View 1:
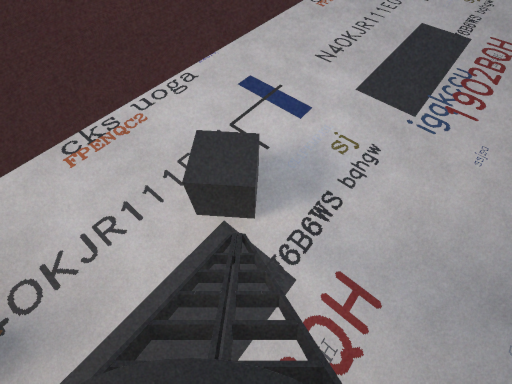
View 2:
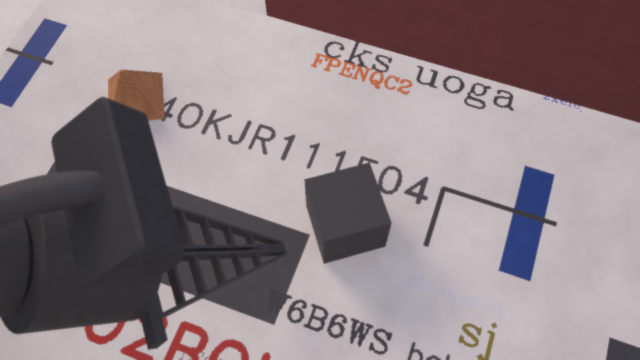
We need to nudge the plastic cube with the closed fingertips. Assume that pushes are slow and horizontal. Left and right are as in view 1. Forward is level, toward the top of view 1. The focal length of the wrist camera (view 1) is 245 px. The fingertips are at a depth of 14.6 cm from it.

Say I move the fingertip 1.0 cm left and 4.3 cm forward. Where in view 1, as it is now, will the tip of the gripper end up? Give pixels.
(225, 177)

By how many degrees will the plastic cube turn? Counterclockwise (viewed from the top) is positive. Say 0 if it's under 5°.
0

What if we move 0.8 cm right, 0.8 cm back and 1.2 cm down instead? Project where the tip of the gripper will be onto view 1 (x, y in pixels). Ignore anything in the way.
(251, 256)

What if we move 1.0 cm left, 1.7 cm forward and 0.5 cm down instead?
(222, 215)

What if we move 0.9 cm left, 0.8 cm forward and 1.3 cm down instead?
(225, 232)

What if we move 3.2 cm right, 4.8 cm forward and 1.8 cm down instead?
(283, 186)

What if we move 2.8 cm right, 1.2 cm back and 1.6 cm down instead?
(282, 264)

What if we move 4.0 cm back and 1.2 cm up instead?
(232, 307)

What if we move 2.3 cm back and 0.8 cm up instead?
(234, 272)
